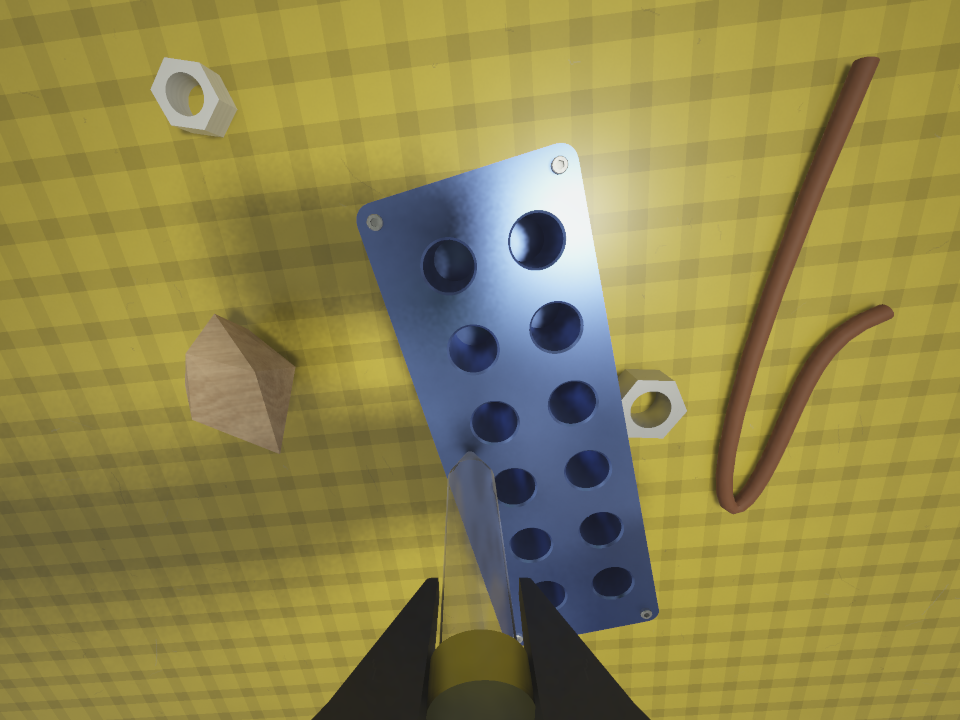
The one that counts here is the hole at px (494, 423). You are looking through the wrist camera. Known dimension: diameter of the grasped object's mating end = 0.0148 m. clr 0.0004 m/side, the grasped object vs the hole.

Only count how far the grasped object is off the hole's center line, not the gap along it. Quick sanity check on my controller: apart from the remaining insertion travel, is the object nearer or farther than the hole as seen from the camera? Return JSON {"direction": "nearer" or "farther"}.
{"direction": "farther"}

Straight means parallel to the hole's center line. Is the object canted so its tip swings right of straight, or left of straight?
Left

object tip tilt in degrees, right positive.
-2

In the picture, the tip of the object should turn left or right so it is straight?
right

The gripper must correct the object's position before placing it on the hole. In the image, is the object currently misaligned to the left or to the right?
To the left

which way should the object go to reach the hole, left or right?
right

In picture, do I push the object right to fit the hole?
Yes
